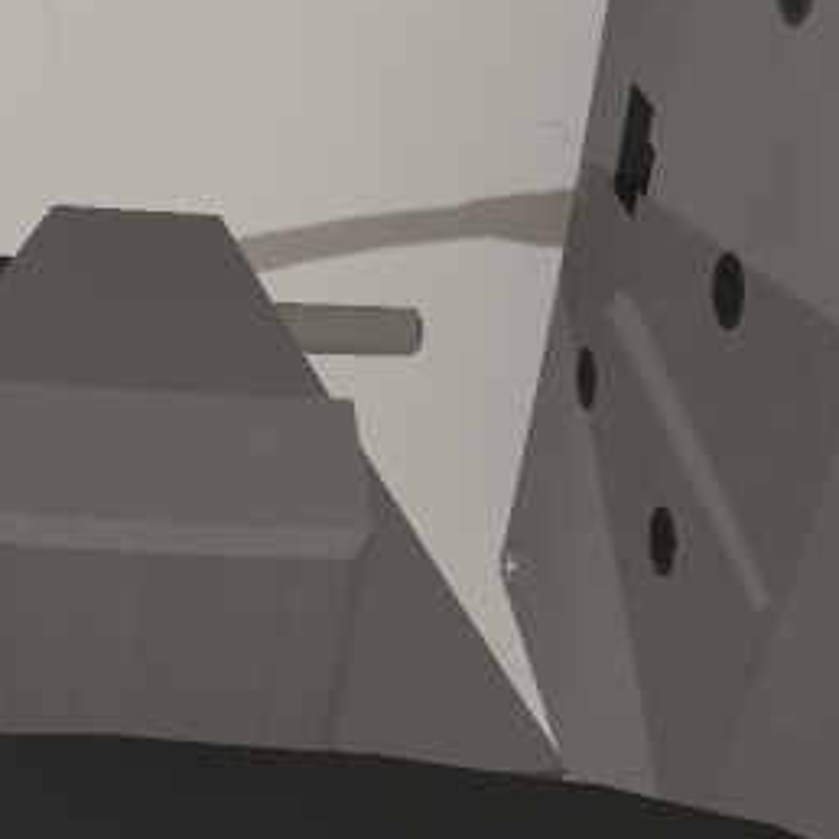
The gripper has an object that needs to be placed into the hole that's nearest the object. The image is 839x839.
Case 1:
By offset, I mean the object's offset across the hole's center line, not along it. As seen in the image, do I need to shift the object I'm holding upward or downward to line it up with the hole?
upward

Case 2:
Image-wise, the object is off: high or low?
Low

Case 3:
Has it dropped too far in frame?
Yes

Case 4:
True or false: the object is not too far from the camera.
False

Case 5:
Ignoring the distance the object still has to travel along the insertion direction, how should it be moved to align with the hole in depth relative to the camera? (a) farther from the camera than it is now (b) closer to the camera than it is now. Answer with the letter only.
b

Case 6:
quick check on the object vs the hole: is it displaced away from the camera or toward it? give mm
away from the camera, 3 mm
